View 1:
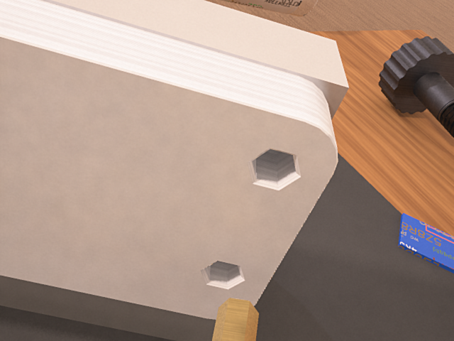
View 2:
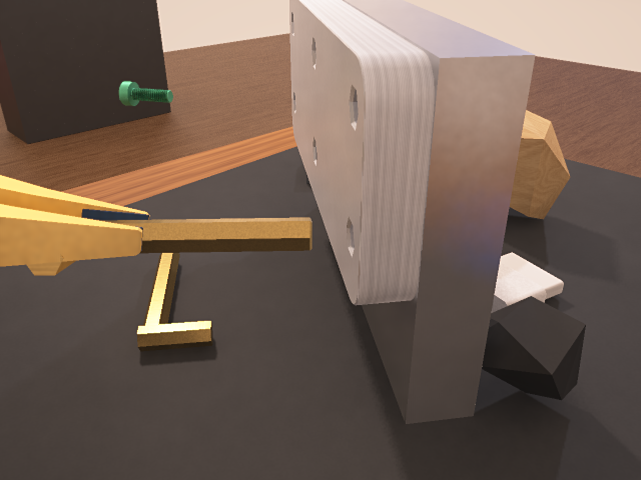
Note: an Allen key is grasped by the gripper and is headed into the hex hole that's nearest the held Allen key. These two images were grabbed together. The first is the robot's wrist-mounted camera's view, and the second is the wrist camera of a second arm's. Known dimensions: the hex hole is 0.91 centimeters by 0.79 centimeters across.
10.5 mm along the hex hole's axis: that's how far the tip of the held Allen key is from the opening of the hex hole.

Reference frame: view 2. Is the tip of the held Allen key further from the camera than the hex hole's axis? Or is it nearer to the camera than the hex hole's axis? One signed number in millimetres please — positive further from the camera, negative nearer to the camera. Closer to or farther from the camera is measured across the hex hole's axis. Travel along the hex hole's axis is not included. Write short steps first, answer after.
View 2: tip at (311, 233), hex hole at (350, 236)
View 1: tip at (238, 308), hex hole at (222, 275)
Let g be the gap along the axis, d the offset away from view 2's camera, and s the offset downward in view 2
s ≈ -1.5 mm
In view 2 it looks 9.6 mm out along the axis: 0.98 g + 0.18 d = 9.6
In view 1 it looks 3.8 mm across the axis (right is positive): -0.97 d + 0.24 s = 3.8
Solving: g = 10.6 mm, d = -4.3 mm
So: -4.3

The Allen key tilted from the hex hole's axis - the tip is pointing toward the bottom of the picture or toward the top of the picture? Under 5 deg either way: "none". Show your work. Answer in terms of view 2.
Tip at (311, 233)
30 mm back along its center line: (192, 235)
If it were straight, that would be at (190, 242)
The difference has a component of 7.1 px toward the top of the picture
At about 4.03 px/mm, that's 7.1 / 4.03 = 1.8 mm
Its tail end leans asin(1.8 / 30) = 3° that way, so its tip points toward the bottom of the picture
So: none

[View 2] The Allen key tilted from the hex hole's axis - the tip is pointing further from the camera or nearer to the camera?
nearer

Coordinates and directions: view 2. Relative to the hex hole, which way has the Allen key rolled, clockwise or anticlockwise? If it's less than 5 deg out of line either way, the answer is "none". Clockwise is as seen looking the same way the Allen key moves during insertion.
anticlockwise
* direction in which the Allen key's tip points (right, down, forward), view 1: [0.16, -0.62, 0.77]
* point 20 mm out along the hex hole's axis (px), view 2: (273, 242)
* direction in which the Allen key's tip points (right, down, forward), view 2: [1.00, -0.02, 0.03]
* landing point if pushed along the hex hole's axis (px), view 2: (352, 230)
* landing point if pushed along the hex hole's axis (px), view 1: (239, 269)

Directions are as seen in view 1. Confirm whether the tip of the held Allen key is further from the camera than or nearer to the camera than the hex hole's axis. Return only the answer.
nearer

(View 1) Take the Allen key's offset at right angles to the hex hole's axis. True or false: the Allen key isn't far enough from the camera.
True
